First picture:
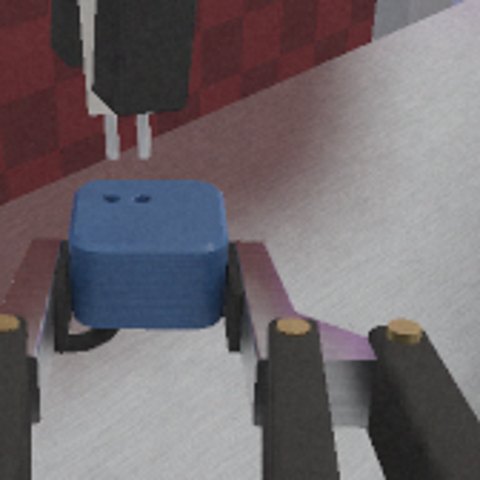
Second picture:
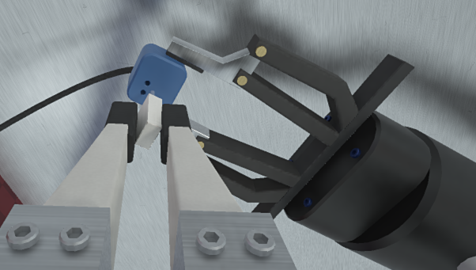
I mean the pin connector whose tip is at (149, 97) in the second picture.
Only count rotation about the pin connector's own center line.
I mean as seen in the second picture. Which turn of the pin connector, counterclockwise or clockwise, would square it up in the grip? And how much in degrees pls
24.5° counterclockwise
